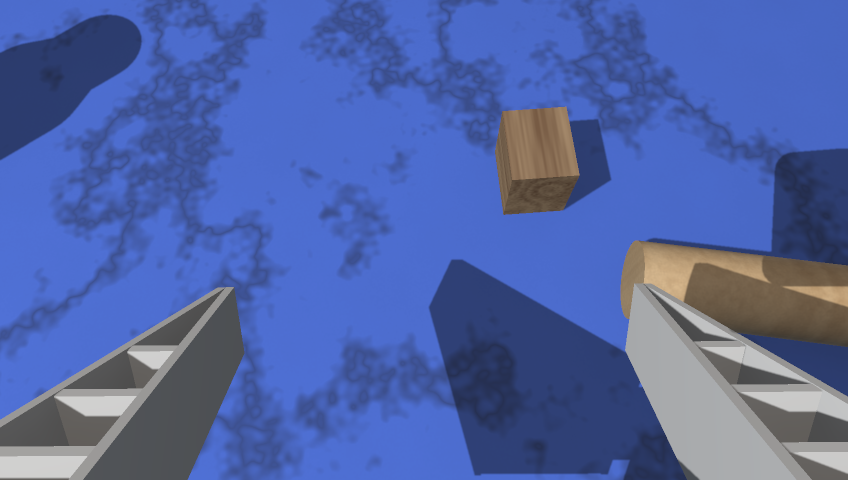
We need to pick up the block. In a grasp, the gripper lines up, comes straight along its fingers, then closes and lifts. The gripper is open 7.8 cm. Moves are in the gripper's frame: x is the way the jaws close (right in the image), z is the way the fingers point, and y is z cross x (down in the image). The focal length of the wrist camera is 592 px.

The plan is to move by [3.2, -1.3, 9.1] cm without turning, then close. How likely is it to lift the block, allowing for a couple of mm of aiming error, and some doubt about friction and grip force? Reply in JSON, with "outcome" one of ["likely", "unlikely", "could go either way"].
{"outcome": "likely"}

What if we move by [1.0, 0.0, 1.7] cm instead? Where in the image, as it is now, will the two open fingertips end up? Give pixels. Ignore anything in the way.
[306, 281] and [651, 278]

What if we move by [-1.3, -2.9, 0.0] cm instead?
[144, 183] and [574, 178]

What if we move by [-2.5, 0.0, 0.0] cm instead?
[114, 321] and [501, 318]

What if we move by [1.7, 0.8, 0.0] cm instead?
[327, 355] and [708, 352]

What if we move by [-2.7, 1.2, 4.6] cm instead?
[199, 275] and [476, 272]

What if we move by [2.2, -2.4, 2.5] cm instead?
[357, 168] and [708, 164]
